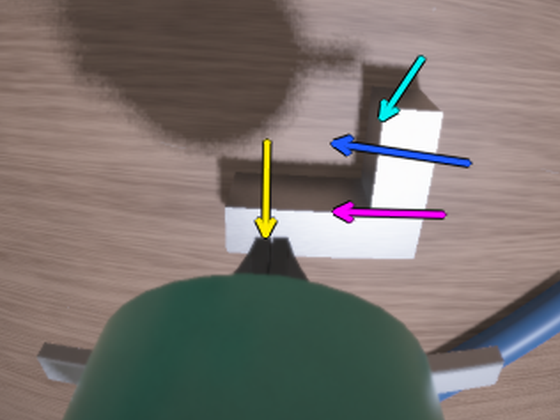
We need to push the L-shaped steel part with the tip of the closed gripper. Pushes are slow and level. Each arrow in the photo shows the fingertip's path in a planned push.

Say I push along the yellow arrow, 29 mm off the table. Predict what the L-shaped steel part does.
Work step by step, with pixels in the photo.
The push goes from [267, 142] to [265, 234].
In the photo, it goes mostly down.
The center of mass is at [348, 192]. Projected to the push's height, it's at [350, 206].
The push's line passes left of the center of mass.
Pushing down, left of the center of mass, turns it counterclockwise.
Answer: It slides, and turns counterclockwise by about 20° (seen from above).
